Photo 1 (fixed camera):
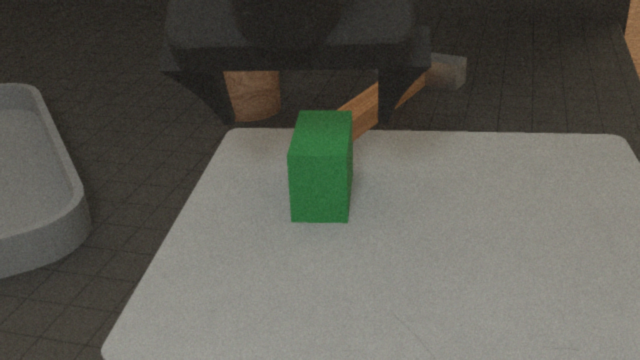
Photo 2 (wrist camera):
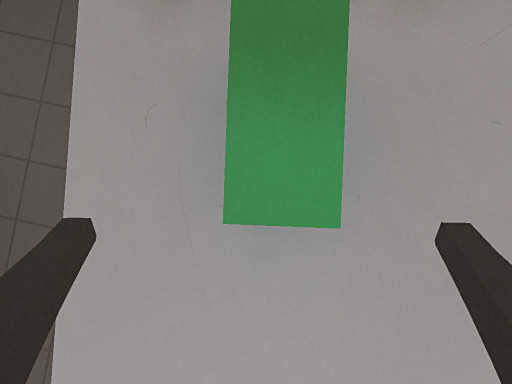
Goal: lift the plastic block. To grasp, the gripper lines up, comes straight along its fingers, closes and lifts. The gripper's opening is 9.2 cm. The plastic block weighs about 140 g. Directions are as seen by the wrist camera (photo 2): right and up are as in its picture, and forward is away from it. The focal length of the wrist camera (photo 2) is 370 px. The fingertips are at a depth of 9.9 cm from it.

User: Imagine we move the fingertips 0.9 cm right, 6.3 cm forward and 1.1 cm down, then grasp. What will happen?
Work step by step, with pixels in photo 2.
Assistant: Open fingertips: (176, 239) and (386, 242)
Their height above the table: 1.3 cm
Way in: clear.
Between the pads: nothing. They close 0.8 cm to the side of it.
Answer: The fingers miss it, and close on air.
